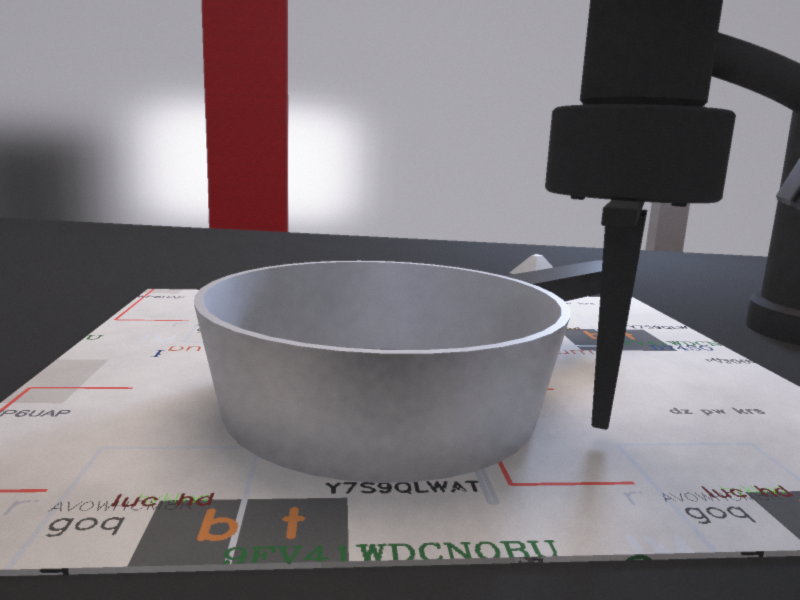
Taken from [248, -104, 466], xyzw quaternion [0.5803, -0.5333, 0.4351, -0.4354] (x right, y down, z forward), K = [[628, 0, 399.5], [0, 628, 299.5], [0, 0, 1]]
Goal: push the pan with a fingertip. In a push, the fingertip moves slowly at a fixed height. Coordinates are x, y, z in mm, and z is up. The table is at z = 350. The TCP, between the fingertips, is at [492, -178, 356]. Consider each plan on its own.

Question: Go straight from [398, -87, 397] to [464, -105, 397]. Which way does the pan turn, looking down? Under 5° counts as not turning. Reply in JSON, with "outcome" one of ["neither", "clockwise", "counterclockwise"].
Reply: {"outcome": "counterclockwise"}

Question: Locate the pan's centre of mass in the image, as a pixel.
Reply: [393, 362]

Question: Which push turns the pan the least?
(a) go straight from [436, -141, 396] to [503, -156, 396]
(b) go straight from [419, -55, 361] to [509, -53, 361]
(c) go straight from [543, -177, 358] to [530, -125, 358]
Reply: (c)

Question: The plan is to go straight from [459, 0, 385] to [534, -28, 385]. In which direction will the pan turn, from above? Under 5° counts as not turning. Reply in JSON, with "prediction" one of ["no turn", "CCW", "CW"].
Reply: {"prediction": "CW"}

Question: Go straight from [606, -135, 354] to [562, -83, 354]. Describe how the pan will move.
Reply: It slides, and turns counterclockwise by about 20° (seen from above).
